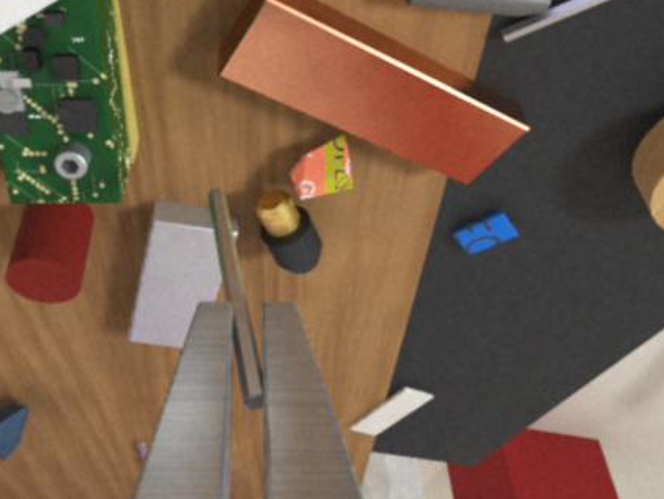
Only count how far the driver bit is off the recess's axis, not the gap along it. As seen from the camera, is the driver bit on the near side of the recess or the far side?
near

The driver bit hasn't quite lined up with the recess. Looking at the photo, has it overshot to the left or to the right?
It has overshot to the right.

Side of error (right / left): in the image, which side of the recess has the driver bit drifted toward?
Right

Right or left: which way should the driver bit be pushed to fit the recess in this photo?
It should be pushed to the left.

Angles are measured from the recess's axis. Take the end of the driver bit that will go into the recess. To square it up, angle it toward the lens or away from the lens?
Toward the lens

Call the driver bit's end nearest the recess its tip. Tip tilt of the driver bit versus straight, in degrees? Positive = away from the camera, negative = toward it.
+3°

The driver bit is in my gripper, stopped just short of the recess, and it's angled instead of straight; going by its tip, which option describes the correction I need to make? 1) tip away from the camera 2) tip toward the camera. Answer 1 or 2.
2

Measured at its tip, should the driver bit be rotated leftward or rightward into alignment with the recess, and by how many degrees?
Rightward, 8°

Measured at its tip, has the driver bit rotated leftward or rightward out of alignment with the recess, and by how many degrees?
Leftward, 8°
